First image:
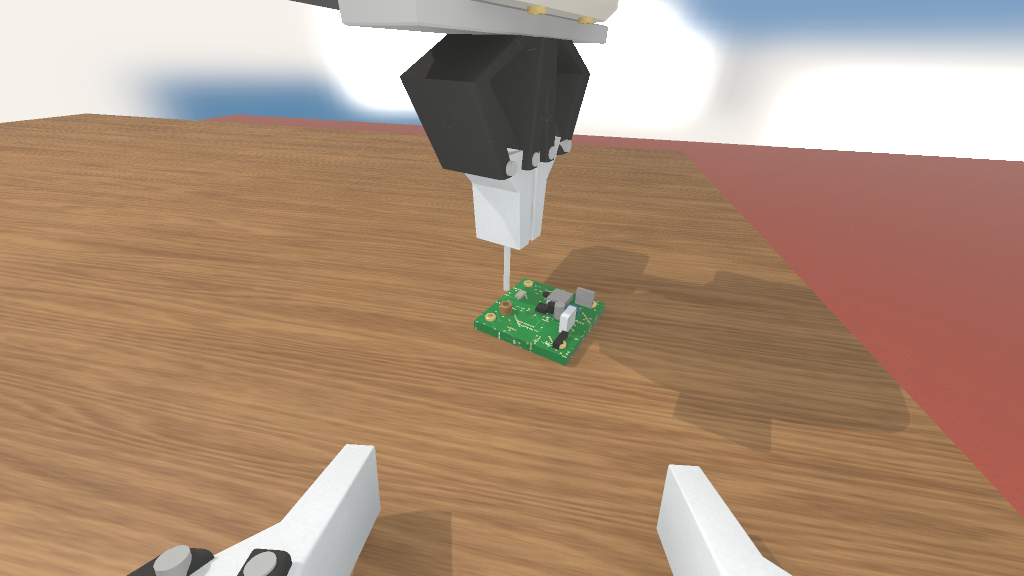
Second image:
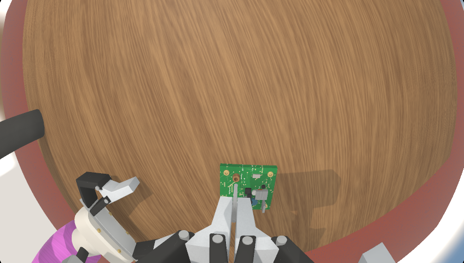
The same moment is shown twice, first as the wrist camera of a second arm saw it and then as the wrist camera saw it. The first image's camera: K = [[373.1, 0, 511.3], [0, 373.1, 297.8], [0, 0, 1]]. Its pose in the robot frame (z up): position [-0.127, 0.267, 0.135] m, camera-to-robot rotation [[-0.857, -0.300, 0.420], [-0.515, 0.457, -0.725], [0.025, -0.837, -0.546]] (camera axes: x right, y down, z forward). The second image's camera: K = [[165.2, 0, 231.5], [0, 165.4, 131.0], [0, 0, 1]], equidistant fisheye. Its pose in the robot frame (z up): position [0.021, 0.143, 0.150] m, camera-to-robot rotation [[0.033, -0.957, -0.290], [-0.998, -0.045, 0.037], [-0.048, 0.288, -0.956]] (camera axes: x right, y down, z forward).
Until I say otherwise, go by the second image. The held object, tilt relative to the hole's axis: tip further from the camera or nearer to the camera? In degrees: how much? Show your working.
If it were straight, the held object would be seen about 35° from end-on
It's seen about 36° from end-on
Its rear end leans 36 - 35 = 1° further from the camera, so its tip points nearer to the camera
Final answer: 1 deg nearer

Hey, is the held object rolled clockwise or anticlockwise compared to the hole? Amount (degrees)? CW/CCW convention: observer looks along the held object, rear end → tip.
Hard to tell from this view: somewhere between 22 deg clockwise and 29 deg anticlockwise. I'd look again from closer, or from another side.

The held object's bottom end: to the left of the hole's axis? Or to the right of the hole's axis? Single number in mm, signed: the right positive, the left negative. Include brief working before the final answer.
Tip at (235, 184), hole at (236, 179)
Gap along the axis ≈ 7.8 mm
Pushed straight in, it lands at (236, 179)
Its miss has a component of 0.1 px to the right
Scale that way ≈ 1.25 px/mm
Offset = 0.1 / 1.25 = 0.1 mm
Final answer: 0.1

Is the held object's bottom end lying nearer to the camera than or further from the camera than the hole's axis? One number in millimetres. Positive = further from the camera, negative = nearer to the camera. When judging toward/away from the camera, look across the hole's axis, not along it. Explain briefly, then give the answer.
The second image: tip at (235, 184), hole at (236, 179)
The first image: tip at (506, 289), hole at (506, 303)
Let g be the gap along the axis, d the offset away from the second image's camera, and s the offset to the right in the second image
s ≈ 0.1 mm
In the second image it looks 4.3 mm out along the axis: 0.55 g + 0.84 d = 4.3
In the first image it looks 6.5 mm out along the axis: 0.83 g - 0.29 d + 0.48 s = 6.5
Solving: g = 7.8 mm, d = 0.0 mm
Final answer: 0.0

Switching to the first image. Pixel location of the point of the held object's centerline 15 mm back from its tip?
(507, 260)

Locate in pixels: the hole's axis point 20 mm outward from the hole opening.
(506, 266)

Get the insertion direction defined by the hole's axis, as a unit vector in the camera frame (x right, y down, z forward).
[-0.03, 0.84, 0.55]

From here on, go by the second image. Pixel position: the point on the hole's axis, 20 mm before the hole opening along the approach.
(235, 194)

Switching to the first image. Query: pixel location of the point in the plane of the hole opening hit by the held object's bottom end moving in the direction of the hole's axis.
(506, 303)
